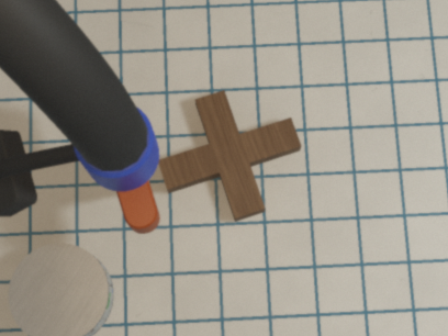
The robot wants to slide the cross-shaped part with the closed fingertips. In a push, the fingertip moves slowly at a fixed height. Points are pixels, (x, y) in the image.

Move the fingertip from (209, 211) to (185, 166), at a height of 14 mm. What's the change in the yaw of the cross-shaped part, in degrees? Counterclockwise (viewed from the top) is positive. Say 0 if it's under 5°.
-18

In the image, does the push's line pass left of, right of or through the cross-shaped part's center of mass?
Left of it

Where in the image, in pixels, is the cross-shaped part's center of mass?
(229, 155)
